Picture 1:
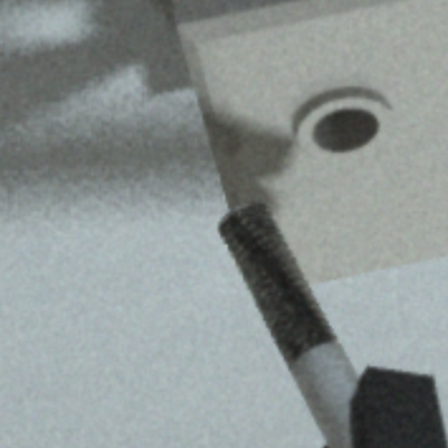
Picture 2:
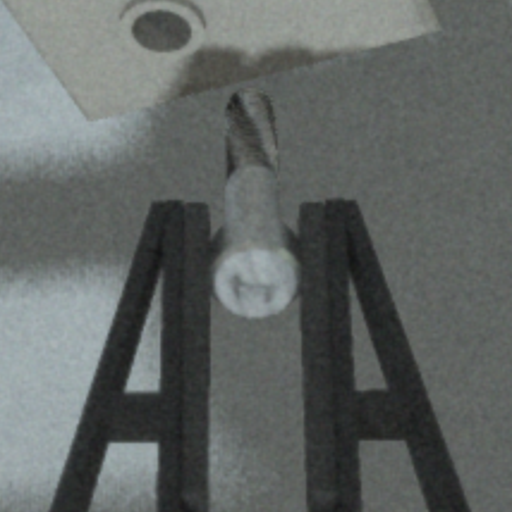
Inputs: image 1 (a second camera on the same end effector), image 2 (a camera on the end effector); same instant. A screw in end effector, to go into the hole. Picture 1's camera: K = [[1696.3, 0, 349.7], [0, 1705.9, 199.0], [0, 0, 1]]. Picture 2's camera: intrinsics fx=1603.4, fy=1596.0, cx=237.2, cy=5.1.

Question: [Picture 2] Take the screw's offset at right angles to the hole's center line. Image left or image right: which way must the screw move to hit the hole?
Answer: Image left
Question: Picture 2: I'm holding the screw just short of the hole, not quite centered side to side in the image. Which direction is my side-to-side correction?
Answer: Leftward.
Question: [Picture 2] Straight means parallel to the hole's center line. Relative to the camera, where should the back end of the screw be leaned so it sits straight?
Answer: Away from the camera
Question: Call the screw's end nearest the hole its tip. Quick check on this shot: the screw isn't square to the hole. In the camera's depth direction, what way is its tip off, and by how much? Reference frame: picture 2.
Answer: Away from the camera, 18°
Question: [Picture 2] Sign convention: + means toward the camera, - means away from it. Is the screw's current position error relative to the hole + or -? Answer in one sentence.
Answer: The error is -.
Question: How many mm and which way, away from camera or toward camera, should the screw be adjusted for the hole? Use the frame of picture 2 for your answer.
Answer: 7 mm toward the camera.
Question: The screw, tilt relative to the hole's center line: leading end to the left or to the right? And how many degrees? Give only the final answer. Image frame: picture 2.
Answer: Left, 2°
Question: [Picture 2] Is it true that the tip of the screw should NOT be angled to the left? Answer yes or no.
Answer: yes
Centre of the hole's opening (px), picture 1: [345, 130]
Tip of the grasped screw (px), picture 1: [241, 217]
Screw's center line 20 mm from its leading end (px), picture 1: [343, 410]
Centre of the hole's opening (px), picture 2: [161, 31]
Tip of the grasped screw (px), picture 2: [250, 107]
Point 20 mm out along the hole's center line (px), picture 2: [143, 189]
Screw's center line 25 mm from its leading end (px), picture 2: [254, 250]
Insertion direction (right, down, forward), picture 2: [0.04, -0.69, 0.72]
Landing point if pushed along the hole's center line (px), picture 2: [251, 86]
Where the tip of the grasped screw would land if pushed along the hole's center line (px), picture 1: [237, 191]
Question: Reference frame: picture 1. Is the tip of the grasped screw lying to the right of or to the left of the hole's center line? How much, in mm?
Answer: Left, 10 mm
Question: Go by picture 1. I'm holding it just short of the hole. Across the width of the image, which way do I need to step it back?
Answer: To the right.
